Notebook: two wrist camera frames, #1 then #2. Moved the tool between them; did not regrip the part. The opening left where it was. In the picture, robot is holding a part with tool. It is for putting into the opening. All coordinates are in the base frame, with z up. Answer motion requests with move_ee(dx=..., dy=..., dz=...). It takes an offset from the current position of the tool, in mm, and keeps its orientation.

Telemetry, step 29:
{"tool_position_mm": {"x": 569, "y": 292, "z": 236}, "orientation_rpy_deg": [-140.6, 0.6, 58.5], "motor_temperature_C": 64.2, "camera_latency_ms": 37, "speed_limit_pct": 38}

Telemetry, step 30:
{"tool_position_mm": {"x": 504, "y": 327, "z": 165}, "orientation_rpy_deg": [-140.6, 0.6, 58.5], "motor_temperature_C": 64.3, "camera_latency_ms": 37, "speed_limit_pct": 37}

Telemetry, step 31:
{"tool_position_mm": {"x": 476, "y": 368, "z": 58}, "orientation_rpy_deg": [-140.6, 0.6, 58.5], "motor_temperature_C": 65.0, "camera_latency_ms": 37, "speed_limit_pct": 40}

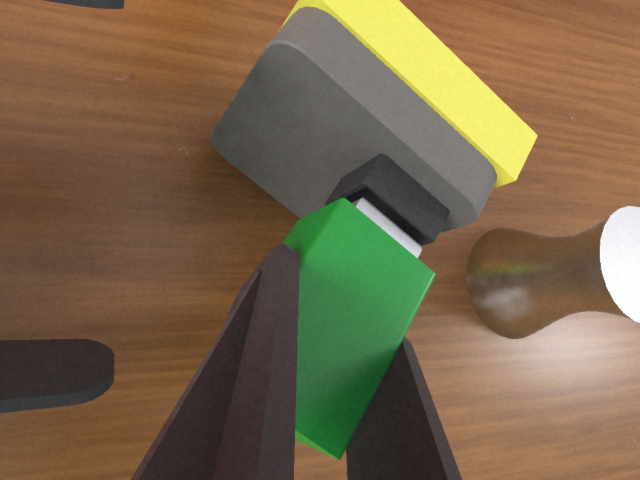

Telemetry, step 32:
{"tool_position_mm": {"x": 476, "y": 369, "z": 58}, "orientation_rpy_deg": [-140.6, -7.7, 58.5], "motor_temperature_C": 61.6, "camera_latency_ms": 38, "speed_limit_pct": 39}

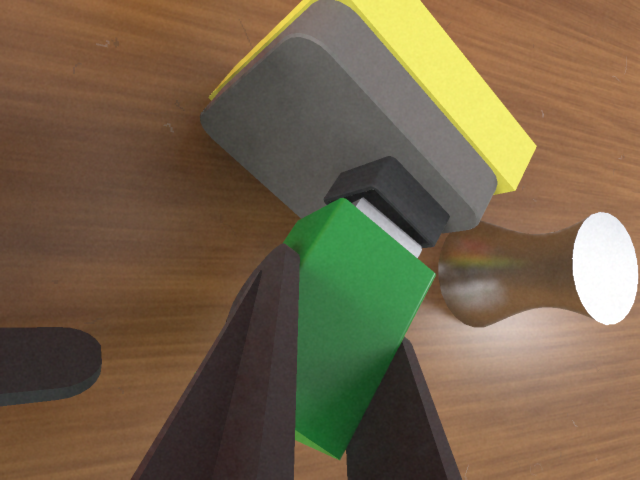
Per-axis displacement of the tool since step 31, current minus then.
{"x": 0, "y": 1, "z": 0}
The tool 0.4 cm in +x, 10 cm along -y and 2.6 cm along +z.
move_ee(dx=4, dy=-100, dz=26)
